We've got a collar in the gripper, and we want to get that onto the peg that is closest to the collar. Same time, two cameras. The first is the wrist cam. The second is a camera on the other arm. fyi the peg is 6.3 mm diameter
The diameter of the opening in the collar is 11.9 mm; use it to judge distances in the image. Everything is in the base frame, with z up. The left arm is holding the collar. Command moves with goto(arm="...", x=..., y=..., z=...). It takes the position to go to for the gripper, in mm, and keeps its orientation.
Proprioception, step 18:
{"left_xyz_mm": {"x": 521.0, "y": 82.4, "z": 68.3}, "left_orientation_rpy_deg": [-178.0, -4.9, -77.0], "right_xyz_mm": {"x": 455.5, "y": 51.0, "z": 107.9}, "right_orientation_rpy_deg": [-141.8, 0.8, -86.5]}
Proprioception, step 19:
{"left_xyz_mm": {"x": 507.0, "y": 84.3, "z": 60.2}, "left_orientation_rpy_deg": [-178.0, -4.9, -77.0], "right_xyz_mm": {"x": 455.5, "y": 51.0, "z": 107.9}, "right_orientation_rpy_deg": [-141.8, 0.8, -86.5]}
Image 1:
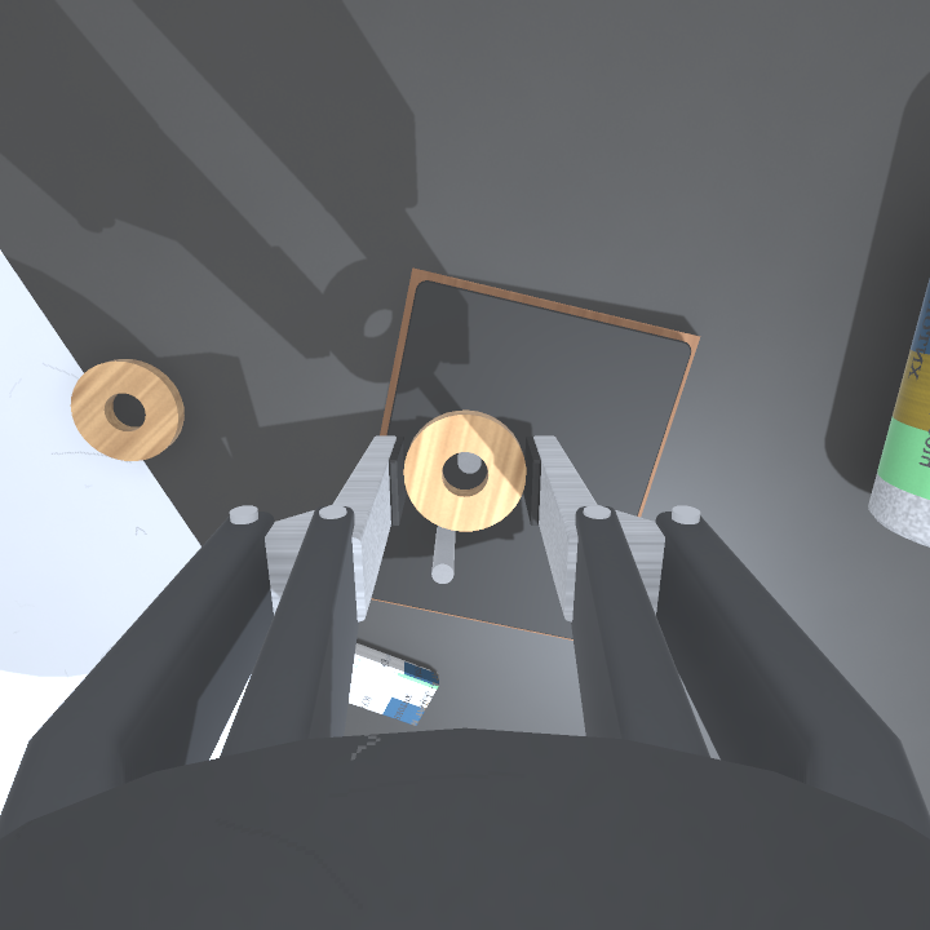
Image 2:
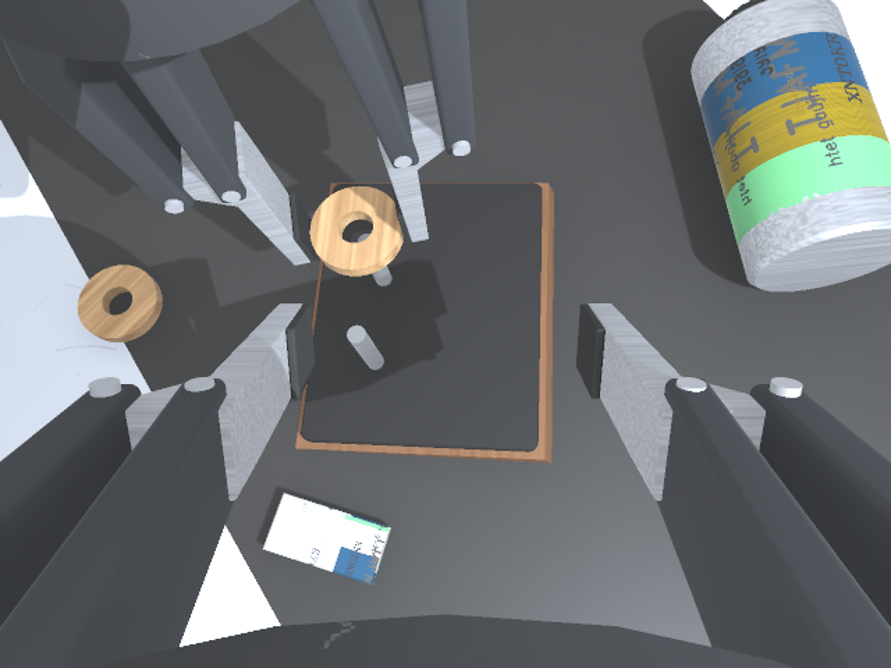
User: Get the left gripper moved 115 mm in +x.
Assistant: goto(arm="left", x=622.0, y=84.3, z=60.2)
